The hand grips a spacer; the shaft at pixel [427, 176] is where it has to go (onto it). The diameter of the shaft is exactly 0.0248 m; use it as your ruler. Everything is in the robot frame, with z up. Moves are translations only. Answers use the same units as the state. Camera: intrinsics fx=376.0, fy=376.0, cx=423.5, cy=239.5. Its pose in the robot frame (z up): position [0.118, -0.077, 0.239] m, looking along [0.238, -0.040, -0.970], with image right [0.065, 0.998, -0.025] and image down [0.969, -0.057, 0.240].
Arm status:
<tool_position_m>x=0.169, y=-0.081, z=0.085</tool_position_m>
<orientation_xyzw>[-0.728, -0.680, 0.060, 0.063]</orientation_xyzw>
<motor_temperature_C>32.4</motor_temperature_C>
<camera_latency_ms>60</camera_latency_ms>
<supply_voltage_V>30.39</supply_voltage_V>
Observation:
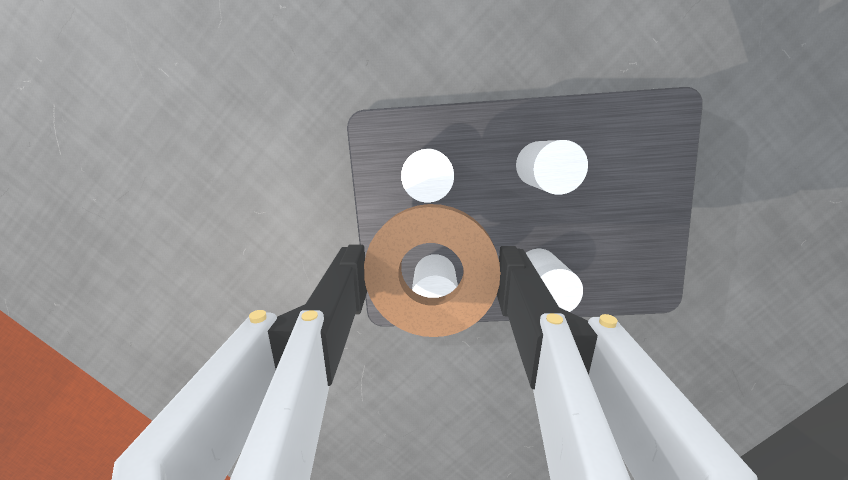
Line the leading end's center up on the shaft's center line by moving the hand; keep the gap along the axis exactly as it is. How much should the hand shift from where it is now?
x=-0.038, y=0.000, z=0.000
